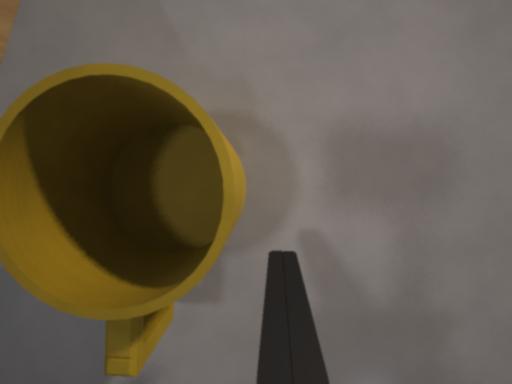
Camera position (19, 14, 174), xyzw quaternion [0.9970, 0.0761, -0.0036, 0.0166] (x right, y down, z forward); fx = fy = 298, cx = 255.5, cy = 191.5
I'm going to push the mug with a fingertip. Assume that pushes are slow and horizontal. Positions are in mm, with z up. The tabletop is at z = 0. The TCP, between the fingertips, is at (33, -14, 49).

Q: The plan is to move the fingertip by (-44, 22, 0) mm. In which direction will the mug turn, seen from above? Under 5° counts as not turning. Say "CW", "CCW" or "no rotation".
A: CCW
